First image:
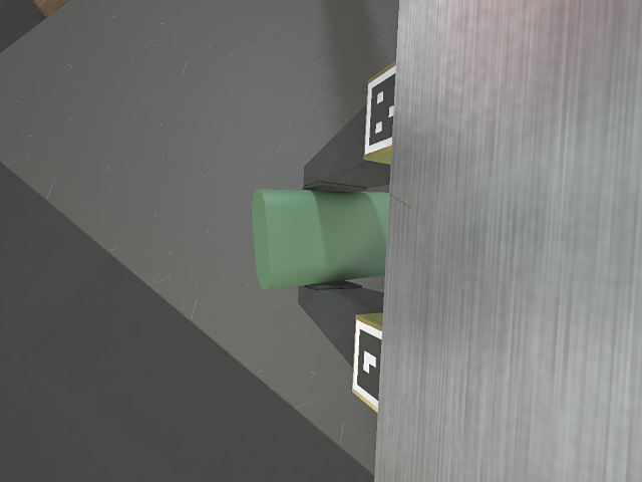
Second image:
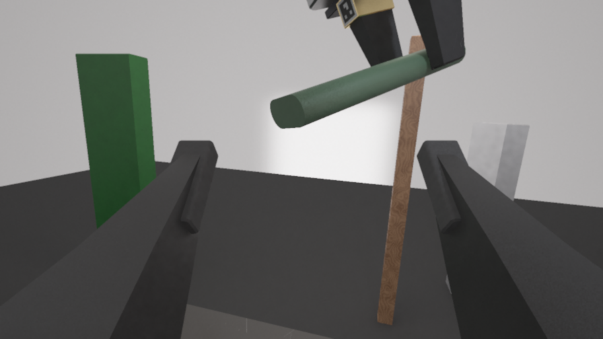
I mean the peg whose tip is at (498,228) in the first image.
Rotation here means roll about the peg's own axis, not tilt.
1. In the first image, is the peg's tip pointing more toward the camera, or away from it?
Away
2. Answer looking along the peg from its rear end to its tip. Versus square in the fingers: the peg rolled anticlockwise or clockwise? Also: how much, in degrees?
Anticlockwise, 8°
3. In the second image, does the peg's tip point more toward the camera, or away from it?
Toward
